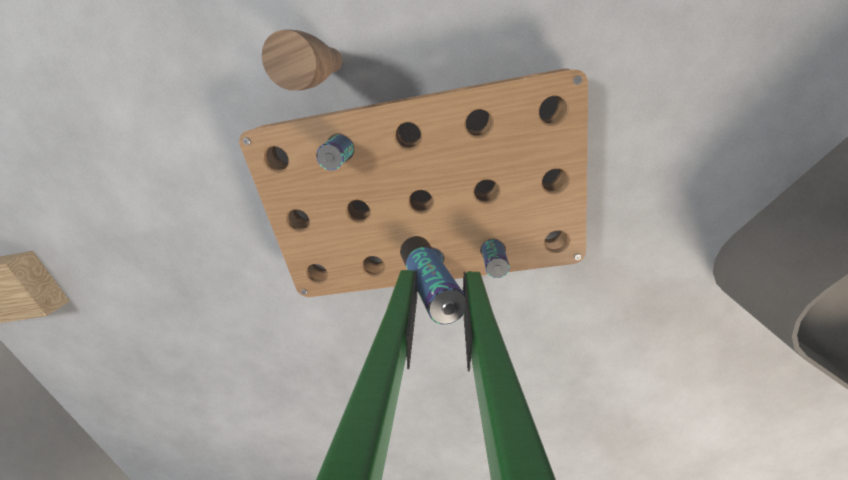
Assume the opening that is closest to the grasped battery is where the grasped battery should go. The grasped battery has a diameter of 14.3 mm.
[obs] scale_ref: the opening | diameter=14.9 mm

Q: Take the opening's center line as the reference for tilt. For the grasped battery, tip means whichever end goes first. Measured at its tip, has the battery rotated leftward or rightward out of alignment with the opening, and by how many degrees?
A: Leftward, 16.1°

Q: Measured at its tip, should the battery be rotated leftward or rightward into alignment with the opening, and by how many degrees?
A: Rightward, 16.1°

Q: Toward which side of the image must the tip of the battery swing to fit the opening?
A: Right

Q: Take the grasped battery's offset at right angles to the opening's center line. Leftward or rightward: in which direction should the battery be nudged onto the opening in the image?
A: Leftward

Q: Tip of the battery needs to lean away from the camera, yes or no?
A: No
